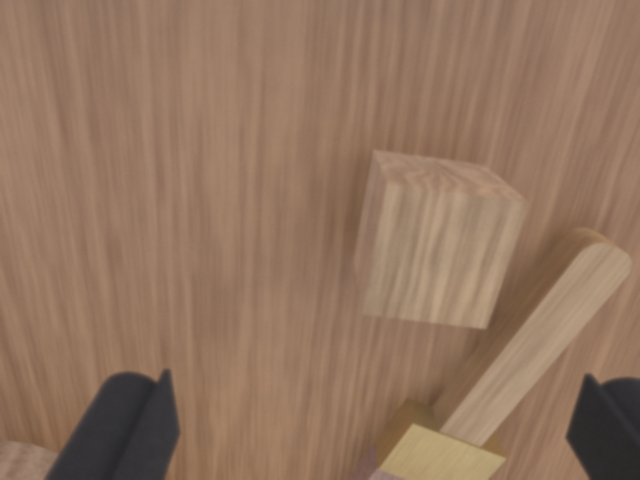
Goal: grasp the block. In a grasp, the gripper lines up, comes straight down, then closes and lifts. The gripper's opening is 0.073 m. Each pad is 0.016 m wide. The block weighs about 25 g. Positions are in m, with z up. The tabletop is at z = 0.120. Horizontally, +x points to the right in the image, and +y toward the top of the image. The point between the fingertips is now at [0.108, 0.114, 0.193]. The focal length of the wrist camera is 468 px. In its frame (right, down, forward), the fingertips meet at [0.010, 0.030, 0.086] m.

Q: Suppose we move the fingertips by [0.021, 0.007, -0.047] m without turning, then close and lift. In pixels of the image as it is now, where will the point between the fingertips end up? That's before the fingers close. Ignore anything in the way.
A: [435, 256]

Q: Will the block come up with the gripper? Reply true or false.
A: true

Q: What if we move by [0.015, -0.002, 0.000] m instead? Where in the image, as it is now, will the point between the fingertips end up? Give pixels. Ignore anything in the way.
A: [454, 413]

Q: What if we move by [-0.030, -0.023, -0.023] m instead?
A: [240, 406]

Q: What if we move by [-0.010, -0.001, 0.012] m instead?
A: [318, 464]

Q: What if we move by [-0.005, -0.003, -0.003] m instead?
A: [343, 403]

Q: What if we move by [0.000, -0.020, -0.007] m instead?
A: [366, 449]

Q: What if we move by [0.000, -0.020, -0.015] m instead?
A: [364, 424]
